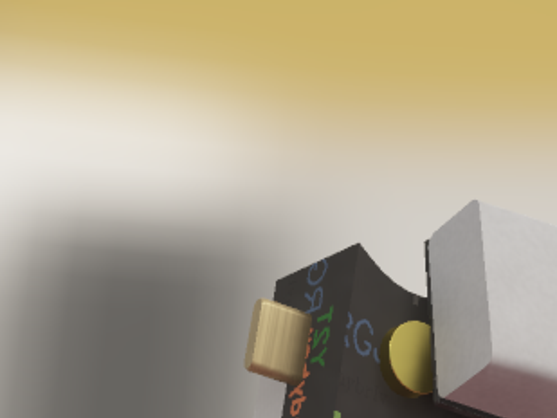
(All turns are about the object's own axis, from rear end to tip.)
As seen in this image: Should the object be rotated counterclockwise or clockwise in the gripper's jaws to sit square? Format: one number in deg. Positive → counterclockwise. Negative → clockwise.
16

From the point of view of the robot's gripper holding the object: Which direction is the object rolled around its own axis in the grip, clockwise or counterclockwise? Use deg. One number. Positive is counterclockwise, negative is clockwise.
16
